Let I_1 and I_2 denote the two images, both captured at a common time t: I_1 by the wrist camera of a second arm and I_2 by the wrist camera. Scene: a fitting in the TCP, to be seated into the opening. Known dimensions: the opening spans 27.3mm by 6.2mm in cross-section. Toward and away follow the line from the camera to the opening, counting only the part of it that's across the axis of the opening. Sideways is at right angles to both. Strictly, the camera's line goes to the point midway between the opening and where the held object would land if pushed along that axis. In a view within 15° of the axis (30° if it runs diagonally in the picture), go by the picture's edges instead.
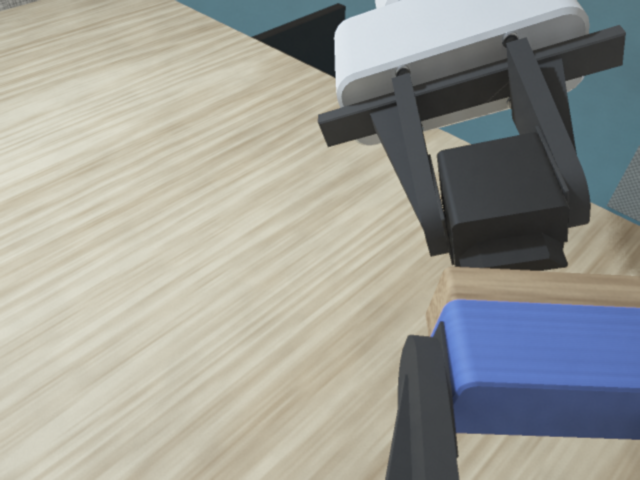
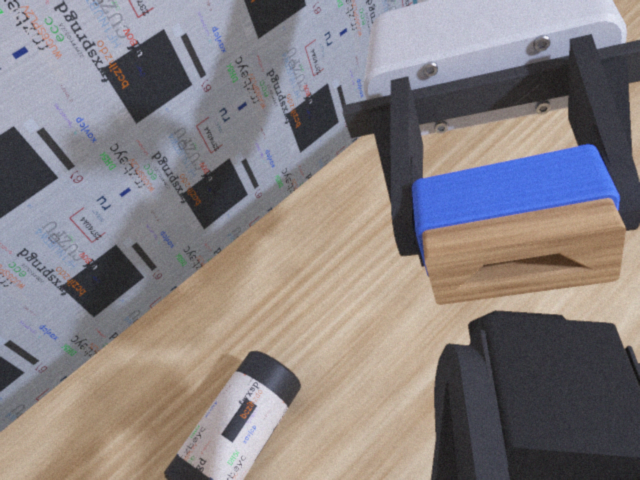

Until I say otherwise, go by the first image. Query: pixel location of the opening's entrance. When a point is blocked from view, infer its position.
(527, 297)
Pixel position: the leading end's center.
(516, 268)
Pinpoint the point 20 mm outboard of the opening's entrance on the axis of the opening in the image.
(506, 231)
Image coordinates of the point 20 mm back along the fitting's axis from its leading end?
(498, 208)
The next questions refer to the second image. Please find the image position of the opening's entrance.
(521, 269)
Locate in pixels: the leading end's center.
(525, 318)
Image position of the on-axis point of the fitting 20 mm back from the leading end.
(545, 401)
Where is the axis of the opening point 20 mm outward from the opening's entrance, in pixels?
(540, 343)
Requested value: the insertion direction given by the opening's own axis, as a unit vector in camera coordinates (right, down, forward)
[0.07, -0.74, 0.67]
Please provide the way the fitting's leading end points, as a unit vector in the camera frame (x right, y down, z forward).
[0.08, -0.73, 0.68]
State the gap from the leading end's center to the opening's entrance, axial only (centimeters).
1.12
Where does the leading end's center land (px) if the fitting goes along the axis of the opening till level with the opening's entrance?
(515, 279)
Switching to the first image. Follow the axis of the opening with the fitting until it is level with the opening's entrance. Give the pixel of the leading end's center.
(528, 307)
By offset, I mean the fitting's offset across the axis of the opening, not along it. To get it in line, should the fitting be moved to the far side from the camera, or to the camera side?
To the camera side, 3.8 mm.
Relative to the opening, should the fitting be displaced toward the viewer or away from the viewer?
Toward the viewer
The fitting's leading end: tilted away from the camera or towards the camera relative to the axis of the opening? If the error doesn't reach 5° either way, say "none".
none
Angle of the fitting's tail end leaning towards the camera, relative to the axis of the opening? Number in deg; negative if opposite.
1.2
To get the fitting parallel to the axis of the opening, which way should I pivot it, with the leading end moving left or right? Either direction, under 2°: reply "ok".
ok
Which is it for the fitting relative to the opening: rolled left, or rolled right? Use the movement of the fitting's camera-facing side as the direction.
left
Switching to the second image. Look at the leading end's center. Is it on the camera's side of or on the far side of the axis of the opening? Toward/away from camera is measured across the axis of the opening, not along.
far side
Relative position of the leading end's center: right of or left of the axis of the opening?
left
